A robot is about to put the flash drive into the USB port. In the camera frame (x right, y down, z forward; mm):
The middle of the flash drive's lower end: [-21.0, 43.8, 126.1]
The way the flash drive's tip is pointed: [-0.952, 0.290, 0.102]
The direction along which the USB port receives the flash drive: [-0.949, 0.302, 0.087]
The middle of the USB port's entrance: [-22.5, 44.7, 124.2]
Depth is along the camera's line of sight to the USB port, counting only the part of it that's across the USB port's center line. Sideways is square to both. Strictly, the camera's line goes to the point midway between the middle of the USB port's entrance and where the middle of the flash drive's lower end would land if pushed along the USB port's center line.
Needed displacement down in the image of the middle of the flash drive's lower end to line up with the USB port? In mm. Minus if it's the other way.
0.9
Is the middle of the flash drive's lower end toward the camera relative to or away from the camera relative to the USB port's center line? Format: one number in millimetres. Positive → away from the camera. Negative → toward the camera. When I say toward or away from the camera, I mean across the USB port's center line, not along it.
1.8
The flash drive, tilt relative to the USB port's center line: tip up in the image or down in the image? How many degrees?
1° up
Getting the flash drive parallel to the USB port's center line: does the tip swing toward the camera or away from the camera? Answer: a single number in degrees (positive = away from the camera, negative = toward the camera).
-1
